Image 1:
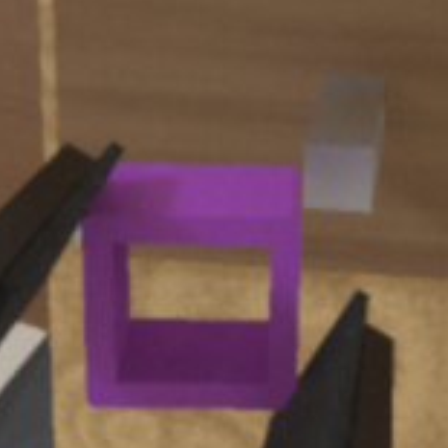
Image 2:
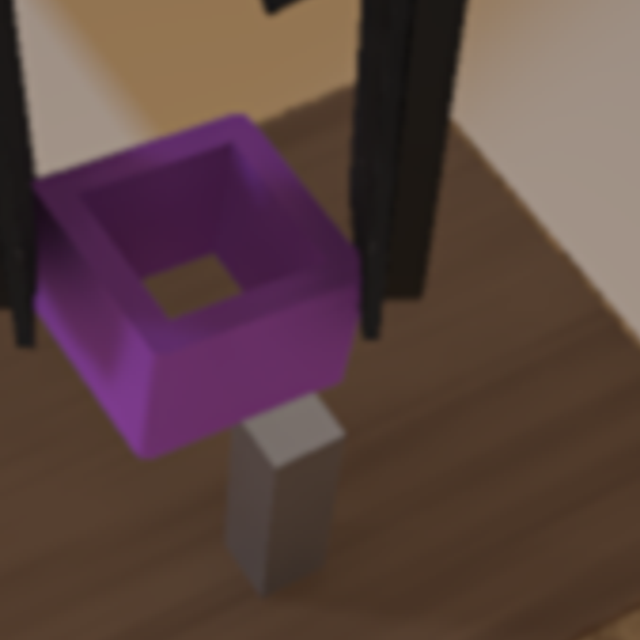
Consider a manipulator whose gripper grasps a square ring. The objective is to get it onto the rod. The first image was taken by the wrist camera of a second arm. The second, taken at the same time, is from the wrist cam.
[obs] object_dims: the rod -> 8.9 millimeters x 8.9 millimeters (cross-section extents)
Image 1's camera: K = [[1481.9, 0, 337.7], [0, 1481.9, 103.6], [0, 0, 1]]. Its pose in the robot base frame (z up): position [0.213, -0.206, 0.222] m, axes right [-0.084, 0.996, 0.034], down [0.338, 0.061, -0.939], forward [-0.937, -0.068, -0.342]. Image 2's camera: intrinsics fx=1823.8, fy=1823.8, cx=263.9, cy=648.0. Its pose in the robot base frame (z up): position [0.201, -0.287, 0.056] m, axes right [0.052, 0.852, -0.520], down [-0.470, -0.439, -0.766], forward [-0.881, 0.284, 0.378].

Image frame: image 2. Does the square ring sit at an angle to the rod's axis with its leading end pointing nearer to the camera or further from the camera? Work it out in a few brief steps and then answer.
Leading end at (185, 337)
10 mm back along its center line: (196, 263)
If it were straight, that would be at (186, 268)
The difference has a component of 6.0 px further from the camera
At about 8.71 px/mm, that's 6.0 / 8.71 = 0.7 mm
Its rear end leans asin(0.7 / 10) = 4° that way, so its leading end points nearer to the camera
Answer: Nearer

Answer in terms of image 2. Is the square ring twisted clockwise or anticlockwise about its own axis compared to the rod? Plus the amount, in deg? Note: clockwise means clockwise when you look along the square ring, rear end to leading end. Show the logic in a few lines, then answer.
Across its leading end, its midline runs from (81, 376) to (284, 300)
Matched to the rod, that would run from (80, 376) to (284, 300)
So it's rolled about 0°
Answer: 0°

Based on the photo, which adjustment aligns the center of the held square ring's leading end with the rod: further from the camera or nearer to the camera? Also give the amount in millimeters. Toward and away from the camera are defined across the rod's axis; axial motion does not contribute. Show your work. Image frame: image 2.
Image 2: leading end at (185, 337), rod at (288, 421)
Image 1: leading end at (200, 255), rod at (338, 178)
Let g be the gap along the axis, d the offset away from image 2's camera, and s the offset to the right in image 2
s ≈ -11.0 mm
In image 2 it looks 6.8 mm out along the axis: 0.58 g + 0.81 d + 0.04 s = 6.8
In image 1 it looks 11.9 mm out along the axis: 0.39 g - 0.84 d + 0.38 s = 11.9
Solving: g = 23.8 mm, d = -8.1 mm
Answer: Further, 8.1 mm

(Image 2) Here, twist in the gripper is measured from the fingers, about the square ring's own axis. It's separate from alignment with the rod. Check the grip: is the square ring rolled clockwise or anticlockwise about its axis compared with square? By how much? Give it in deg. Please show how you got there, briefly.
Across its leading end, its midline runs from (81, 376) to (284, 300)
Square in the fingers, that would run from (66, 330) to (302, 344)
So it's rolled about 30° anticlockwise
Answer: Anticlockwise, 30°

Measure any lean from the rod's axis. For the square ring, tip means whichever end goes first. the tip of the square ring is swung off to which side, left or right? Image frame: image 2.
left

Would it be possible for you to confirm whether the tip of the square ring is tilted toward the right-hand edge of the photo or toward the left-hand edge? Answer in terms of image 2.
It is tilted toward the left-hand edge.
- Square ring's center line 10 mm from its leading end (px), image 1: (194, 295)
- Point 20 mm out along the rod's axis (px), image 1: (323, 244)
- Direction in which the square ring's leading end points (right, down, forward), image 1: [-0.02, -0.33, 0.94]
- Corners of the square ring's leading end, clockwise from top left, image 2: (23, 293), (224, 222), (346, 381), (141, 464)
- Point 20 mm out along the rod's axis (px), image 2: (301, 304)
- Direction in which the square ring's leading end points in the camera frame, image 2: [-0.14, 0.52, 0.84]
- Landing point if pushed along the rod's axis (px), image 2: (182, 476)
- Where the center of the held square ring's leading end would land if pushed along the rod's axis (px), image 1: (232, 174)

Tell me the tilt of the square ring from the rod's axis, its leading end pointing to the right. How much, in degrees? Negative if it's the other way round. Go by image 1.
-6
